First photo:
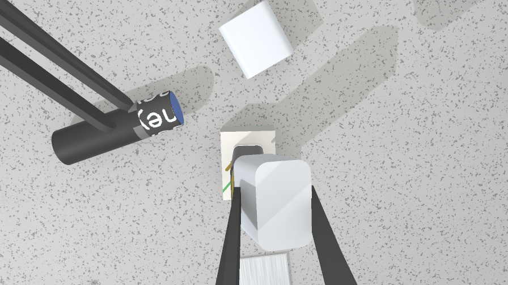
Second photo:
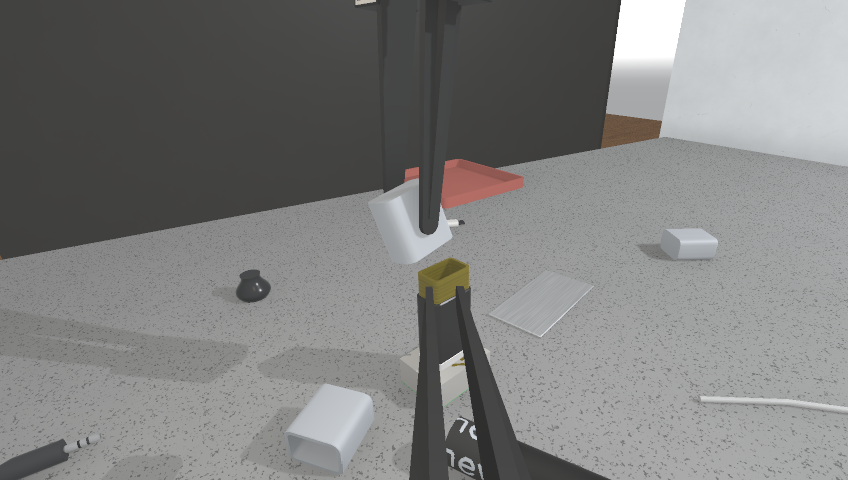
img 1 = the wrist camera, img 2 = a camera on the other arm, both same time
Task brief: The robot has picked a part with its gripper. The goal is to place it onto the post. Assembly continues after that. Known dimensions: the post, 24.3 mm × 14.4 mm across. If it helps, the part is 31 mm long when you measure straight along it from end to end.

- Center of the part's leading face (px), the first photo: x=258, y=190
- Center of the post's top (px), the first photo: x=248, y=201
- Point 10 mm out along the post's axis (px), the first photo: x=248, y=210
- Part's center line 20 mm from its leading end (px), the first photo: x=274, y=199
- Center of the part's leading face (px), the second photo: x=422, y=248
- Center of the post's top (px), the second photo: x=443, y=269
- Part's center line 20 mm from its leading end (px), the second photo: x=407, y=211
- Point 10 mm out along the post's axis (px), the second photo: x=443, y=251
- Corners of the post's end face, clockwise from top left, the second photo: x=416, y=272, x=450, y=256, x=471, y=265, x=435, y=283
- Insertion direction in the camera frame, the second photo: [0.03, 0.91, 0.41]
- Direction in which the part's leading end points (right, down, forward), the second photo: [0.34, 0.89, 0.31]
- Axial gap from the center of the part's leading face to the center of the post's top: 13.3 mm
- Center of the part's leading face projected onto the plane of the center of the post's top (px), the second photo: x=423, y=273
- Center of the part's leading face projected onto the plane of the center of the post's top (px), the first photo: x=257, y=179

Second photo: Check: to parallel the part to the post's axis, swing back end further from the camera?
No

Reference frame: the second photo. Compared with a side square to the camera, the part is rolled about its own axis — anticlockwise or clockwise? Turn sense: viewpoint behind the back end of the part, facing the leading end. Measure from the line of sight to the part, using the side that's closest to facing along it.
Anticlockwise

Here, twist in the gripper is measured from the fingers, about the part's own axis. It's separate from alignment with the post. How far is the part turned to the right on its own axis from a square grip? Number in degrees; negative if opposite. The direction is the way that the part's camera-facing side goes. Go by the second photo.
1

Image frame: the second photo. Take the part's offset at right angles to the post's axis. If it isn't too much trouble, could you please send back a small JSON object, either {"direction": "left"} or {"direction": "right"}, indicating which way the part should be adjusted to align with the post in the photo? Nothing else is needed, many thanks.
{"direction": "right"}

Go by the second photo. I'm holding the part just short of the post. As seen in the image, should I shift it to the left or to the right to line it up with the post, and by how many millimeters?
To the right, 10.1 mm

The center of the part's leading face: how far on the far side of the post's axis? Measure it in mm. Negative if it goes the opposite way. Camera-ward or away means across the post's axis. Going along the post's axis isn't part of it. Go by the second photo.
-3.7

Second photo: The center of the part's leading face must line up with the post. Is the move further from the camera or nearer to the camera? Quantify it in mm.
3.7 mm further

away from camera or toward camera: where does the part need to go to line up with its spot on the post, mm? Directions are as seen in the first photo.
away from camera, 10.0 mm

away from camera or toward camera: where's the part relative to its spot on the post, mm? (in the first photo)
toward camera, 10.0 mm
